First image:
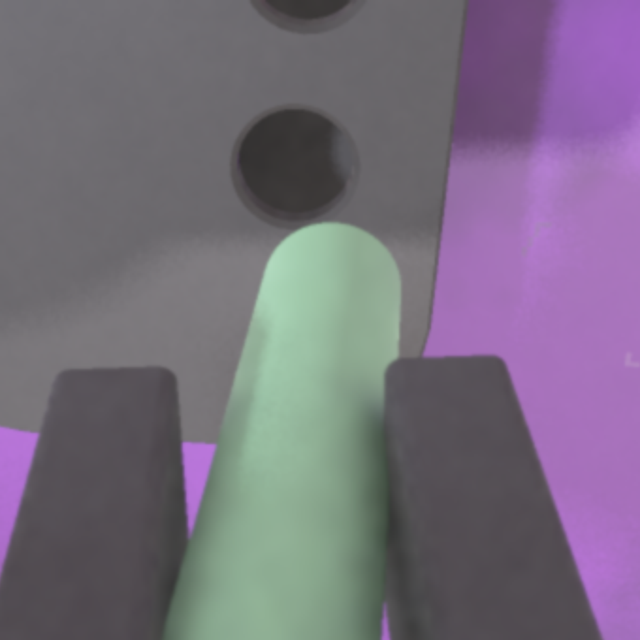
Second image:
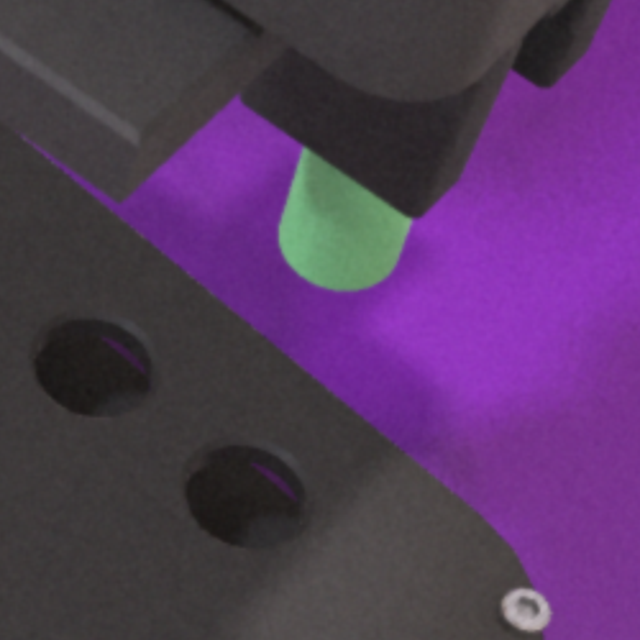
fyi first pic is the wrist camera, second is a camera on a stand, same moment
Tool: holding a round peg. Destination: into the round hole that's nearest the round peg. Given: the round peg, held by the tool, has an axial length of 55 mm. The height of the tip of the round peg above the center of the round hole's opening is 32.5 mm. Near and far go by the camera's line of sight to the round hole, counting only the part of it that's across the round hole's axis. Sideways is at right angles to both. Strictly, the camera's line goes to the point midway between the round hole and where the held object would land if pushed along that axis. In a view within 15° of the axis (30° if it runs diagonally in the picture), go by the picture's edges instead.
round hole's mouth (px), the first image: (295,168)
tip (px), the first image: (332,288)
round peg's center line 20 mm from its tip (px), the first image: (310,418)
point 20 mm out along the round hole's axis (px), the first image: (288,247)
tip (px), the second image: (339,240)
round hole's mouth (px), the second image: (247,492)
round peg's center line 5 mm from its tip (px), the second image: (351,205)
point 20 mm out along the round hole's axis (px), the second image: (297,364)
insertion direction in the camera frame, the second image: [-0.06, 0.55, 0.83]
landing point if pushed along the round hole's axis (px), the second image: (255,457)
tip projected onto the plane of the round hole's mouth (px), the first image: (333,150)

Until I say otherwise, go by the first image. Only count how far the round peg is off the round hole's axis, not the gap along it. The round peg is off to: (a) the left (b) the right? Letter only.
b

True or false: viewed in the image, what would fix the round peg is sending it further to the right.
False

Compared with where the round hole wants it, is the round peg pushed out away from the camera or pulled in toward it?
Pulled in

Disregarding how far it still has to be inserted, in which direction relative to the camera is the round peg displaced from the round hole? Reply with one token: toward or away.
toward
